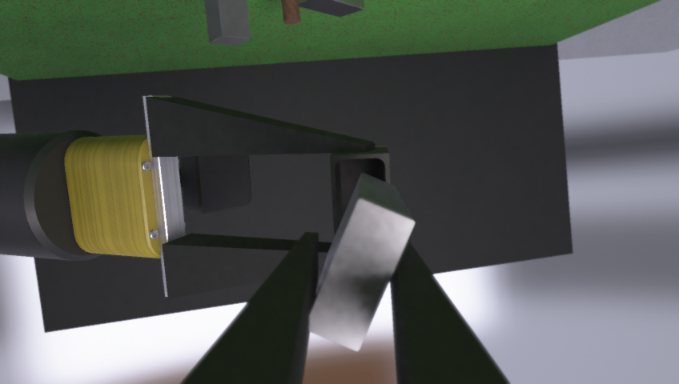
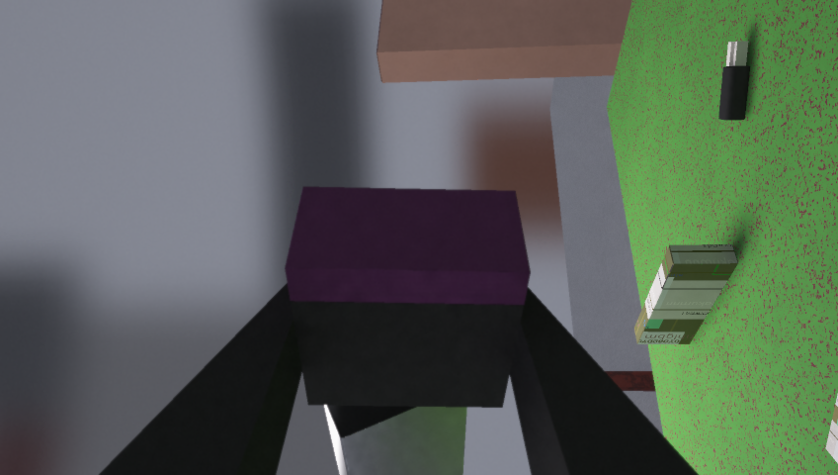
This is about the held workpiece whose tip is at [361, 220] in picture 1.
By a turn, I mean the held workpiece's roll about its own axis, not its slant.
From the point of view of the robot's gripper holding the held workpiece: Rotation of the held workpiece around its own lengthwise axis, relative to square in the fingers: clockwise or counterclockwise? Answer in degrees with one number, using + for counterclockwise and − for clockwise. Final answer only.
-21
